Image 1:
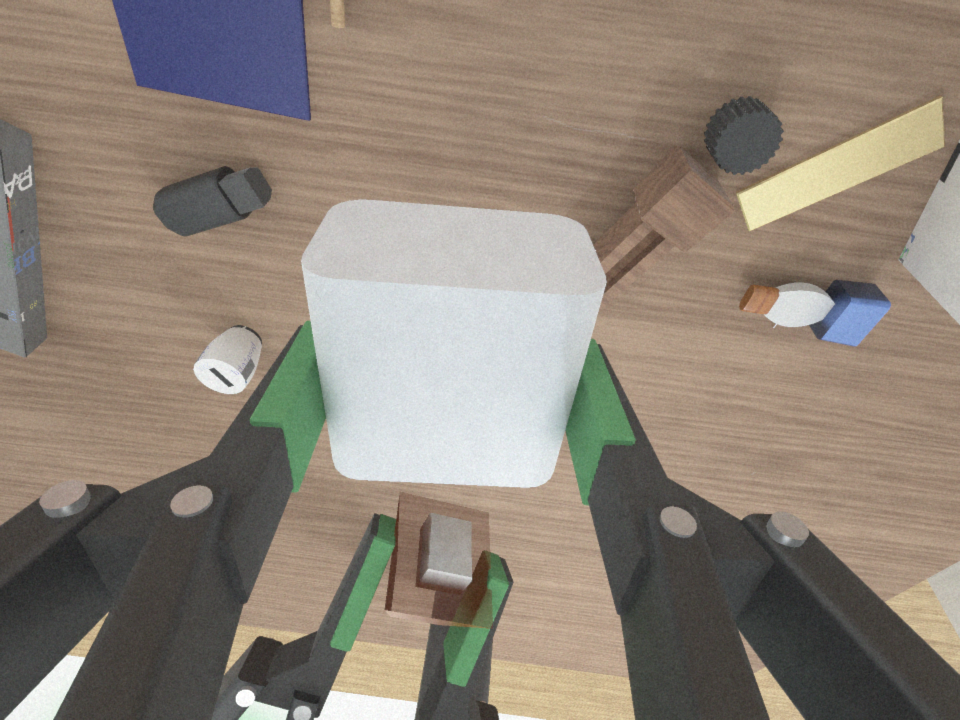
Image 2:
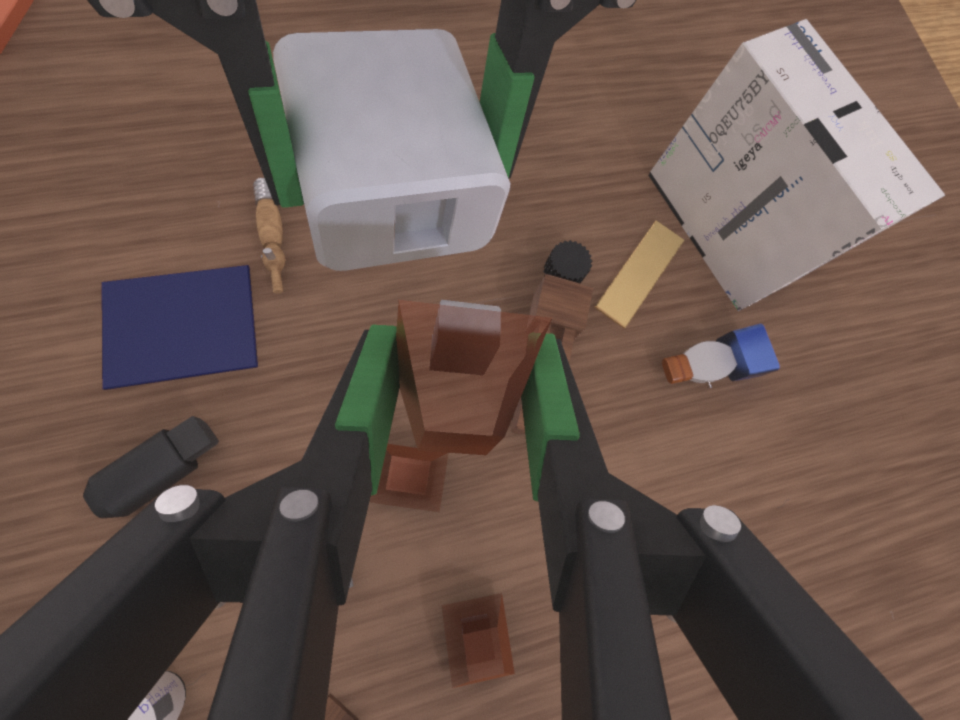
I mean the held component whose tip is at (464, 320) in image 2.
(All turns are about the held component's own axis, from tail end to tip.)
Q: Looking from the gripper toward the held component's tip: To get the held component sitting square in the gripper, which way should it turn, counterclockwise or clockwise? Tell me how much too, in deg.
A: 8° counterclockwise
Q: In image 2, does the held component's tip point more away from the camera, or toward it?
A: Away
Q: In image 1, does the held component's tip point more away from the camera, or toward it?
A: Toward
